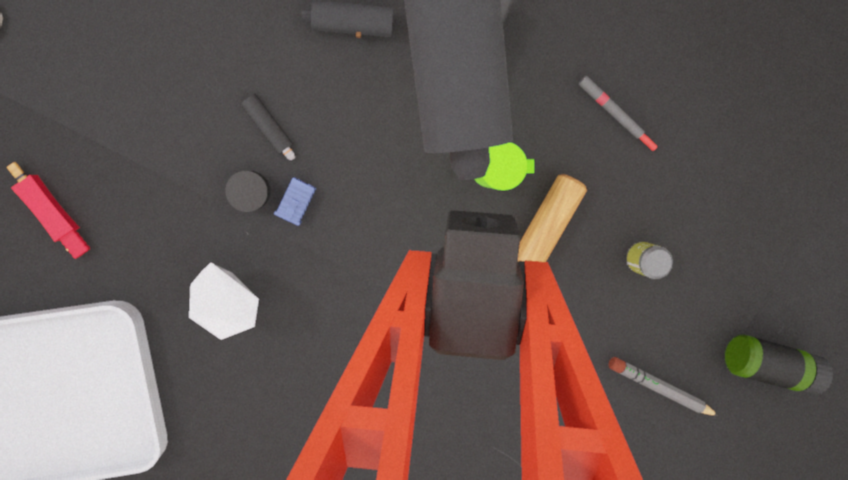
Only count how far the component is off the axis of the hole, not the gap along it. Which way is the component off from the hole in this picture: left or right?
left

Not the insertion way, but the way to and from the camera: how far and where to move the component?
2.7 mm closer to the camera

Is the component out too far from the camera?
Yes

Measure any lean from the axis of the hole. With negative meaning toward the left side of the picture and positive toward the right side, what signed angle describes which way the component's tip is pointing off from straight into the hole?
+11°
